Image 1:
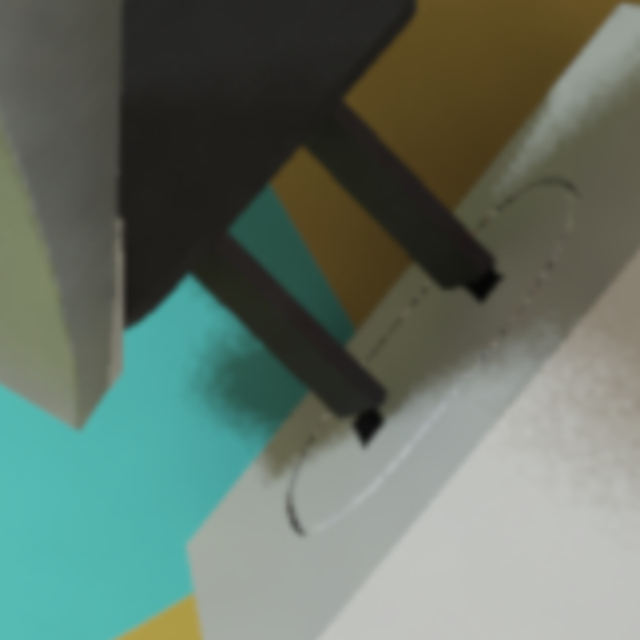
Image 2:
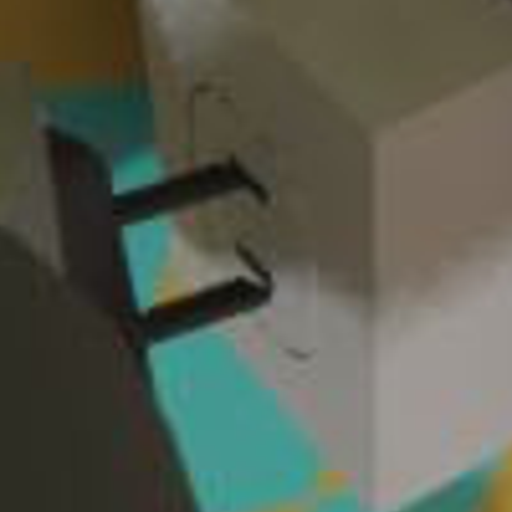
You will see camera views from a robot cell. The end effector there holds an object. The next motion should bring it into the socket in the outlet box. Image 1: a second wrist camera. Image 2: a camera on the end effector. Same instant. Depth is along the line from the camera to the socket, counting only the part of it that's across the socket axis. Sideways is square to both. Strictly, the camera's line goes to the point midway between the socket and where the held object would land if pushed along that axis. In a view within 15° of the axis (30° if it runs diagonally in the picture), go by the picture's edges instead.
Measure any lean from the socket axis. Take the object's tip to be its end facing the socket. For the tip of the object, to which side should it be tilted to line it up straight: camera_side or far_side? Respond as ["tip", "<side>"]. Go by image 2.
["tip", "camera_side"]
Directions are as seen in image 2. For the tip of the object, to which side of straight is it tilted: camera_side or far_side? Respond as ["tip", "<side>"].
["tip", "far_side"]
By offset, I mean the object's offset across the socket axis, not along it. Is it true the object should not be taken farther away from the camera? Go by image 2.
No
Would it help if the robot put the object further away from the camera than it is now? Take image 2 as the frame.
Yes
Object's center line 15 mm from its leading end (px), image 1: (266, 187)
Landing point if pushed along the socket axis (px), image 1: (431, 351)
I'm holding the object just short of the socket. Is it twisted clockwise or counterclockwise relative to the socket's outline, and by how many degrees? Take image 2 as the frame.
Counterclockwise, 26.3 degrees.
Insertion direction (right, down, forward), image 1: [0.76, 0.56, 0.32]
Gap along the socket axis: 0.10 cm
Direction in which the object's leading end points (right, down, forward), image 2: [0.93, -0.27, 0.26]
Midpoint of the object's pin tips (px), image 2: (248, 230)
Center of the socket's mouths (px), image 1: (424, 353)
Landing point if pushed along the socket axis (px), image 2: (256, 226)
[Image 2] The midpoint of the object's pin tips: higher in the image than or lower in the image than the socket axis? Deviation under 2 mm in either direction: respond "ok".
ok
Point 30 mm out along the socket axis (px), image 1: (77, 74)
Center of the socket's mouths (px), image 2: (251, 224)
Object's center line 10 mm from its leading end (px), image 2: (161, 260)
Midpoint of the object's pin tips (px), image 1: (420, 343)
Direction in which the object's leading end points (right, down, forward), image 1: [0.69, 0.66, 0.30]
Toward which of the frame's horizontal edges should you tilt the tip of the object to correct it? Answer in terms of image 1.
Toward the top edge
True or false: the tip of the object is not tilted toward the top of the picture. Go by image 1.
True
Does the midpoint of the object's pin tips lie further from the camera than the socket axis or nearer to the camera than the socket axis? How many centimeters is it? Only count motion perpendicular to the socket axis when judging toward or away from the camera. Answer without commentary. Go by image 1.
0.10 cm nearer
